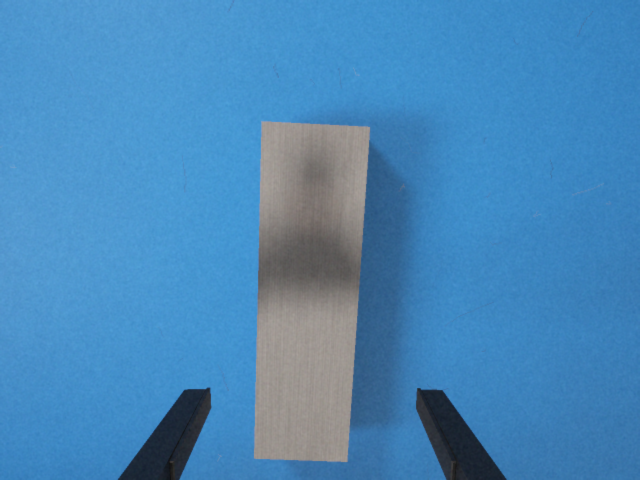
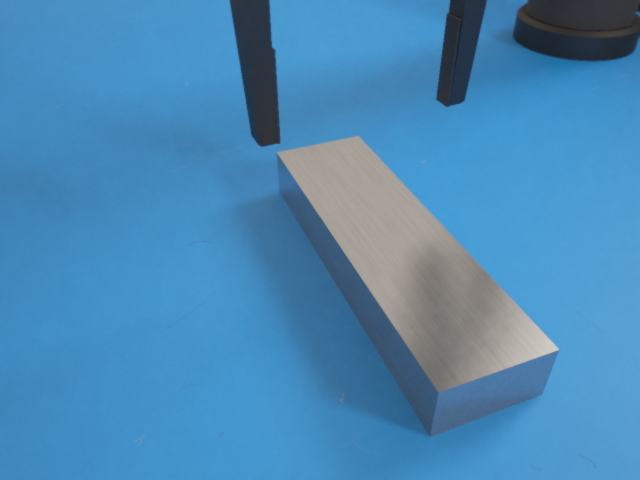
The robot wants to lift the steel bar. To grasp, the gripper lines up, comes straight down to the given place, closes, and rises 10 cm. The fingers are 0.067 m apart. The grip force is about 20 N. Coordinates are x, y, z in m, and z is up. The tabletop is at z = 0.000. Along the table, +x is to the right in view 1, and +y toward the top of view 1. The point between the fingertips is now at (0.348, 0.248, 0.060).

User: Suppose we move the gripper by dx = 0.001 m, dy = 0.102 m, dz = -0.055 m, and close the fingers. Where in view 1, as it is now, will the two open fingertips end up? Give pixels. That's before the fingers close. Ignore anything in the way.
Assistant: (236, 101) and (394, 103)

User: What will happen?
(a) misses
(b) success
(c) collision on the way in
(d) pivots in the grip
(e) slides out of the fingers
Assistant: a
